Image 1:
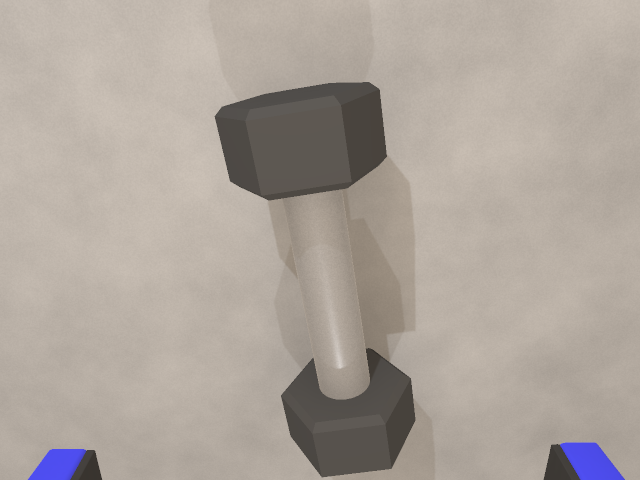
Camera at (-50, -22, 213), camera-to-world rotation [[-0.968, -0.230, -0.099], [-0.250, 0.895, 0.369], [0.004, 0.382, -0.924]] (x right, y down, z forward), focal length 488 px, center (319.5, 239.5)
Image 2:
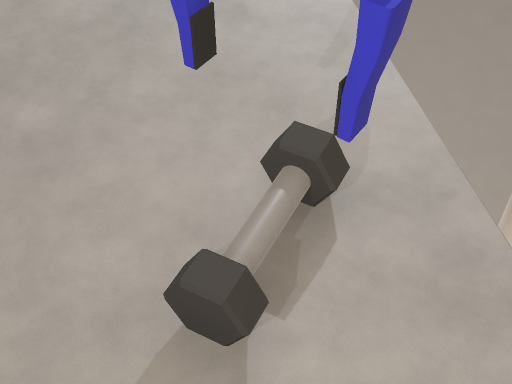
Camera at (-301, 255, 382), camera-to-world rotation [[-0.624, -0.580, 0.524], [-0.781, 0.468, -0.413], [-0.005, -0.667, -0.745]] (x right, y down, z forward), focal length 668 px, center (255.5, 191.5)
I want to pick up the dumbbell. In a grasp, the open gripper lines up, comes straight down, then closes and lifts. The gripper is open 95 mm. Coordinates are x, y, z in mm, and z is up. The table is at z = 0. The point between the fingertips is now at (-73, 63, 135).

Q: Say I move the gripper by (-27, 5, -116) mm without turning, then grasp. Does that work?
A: Yes
